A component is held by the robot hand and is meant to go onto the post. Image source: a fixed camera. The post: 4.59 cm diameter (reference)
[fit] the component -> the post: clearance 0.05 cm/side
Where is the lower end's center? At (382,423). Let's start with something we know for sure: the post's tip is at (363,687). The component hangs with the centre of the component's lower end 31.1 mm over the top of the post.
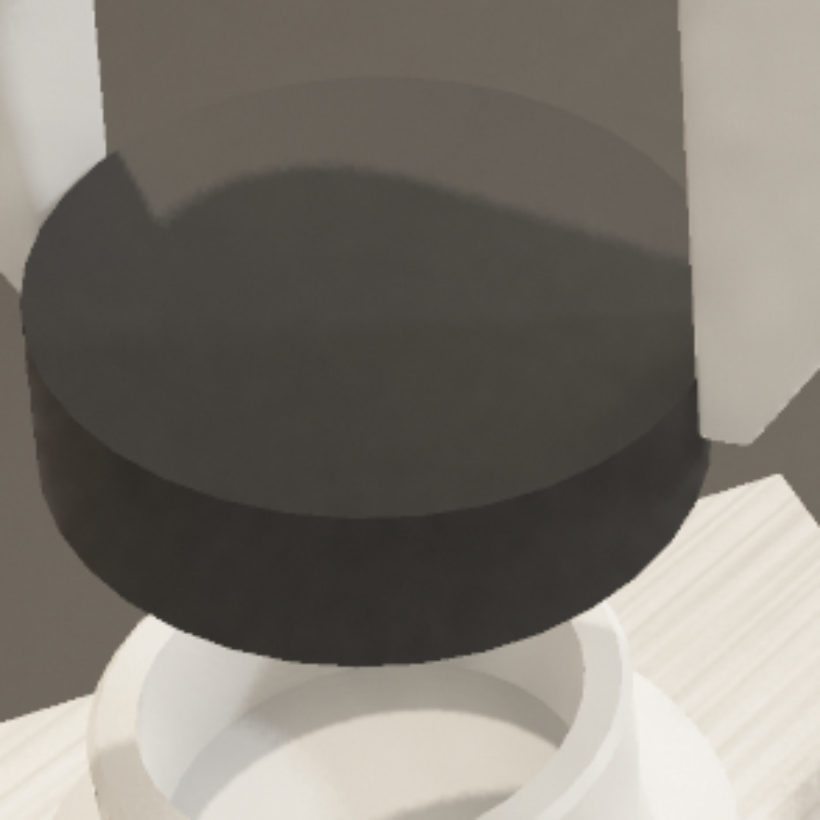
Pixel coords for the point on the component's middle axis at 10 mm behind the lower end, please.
(382,326)
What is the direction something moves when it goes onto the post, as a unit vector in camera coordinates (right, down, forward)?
[-0.02, 0.83, 0.55]
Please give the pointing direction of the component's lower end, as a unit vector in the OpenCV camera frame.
[-0.12, 0.80, 0.59]
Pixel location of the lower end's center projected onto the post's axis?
(323,402)
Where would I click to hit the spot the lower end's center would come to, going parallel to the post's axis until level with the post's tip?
(417,709)
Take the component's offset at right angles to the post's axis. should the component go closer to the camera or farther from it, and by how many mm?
farther from the camera, 3.7 mm
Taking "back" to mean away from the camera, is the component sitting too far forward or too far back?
too far forward
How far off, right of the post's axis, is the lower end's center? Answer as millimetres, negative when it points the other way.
4.3
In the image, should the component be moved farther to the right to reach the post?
No
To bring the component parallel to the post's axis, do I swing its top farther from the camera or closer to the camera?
farther
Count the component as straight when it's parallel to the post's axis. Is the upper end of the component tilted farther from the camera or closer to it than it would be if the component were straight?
closer
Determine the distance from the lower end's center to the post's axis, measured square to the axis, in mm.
5.7 mm
